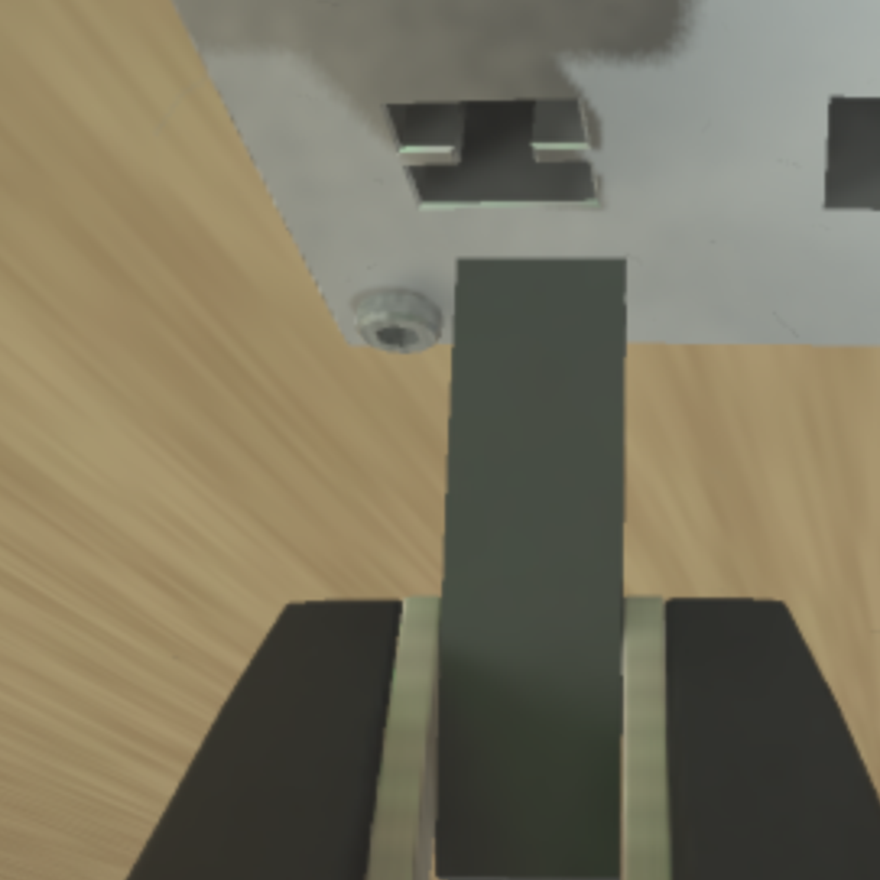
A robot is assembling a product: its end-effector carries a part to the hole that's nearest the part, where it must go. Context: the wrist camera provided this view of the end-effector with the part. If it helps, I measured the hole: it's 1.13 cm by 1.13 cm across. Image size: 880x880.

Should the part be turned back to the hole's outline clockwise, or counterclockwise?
counterclockwise

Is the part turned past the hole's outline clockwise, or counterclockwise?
clockwise

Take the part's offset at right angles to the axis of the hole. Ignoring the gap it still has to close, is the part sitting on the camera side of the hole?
No

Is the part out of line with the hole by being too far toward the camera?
No

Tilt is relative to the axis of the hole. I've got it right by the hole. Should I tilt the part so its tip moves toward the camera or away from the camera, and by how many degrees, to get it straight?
Tip away from the camera, 4°

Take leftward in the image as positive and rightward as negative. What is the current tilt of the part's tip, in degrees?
2°

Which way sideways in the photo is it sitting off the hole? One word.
right
